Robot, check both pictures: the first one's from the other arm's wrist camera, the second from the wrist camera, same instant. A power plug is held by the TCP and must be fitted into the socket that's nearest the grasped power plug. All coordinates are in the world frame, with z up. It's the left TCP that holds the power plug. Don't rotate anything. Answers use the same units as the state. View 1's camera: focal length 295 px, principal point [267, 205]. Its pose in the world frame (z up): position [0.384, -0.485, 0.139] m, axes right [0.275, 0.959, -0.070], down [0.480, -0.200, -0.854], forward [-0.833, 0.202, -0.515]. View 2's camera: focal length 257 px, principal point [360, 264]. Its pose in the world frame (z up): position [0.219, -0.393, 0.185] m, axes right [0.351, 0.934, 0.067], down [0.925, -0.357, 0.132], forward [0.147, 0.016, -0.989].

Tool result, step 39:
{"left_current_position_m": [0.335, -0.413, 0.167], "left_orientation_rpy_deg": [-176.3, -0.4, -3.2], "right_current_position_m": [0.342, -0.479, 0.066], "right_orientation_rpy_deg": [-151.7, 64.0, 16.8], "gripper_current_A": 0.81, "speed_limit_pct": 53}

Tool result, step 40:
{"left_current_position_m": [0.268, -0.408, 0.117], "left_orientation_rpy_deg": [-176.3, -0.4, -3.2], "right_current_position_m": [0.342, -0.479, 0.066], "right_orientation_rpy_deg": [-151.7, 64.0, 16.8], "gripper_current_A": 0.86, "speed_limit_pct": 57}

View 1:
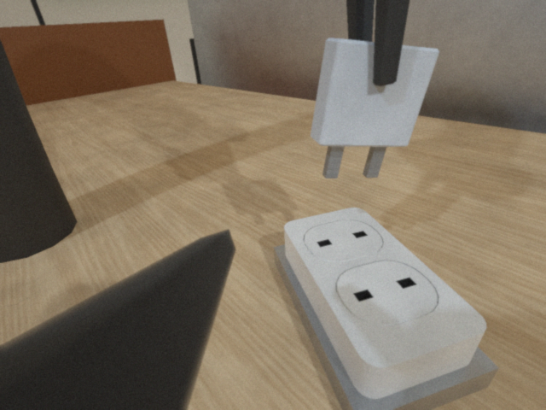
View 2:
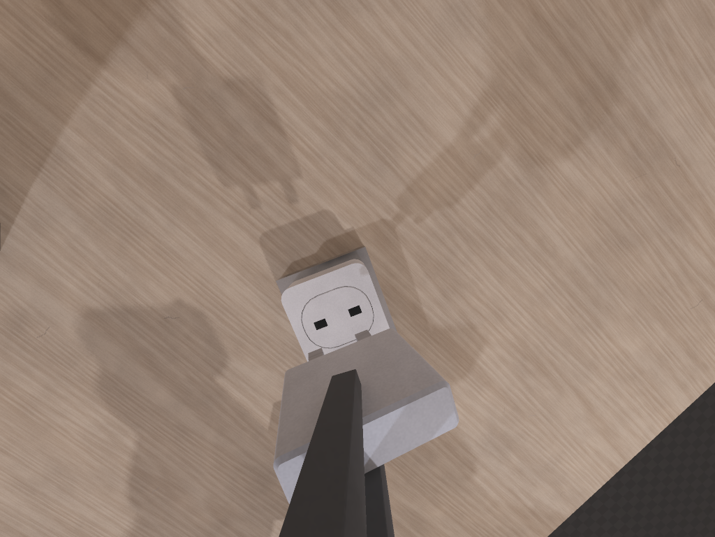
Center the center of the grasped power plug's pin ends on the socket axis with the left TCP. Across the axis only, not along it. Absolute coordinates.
[0.268, -0.410, 0.117]
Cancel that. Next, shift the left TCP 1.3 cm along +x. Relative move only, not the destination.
[0.013, 0.000, 0.000]
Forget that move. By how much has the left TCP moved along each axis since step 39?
[-0.067, 0.005, -0.050]
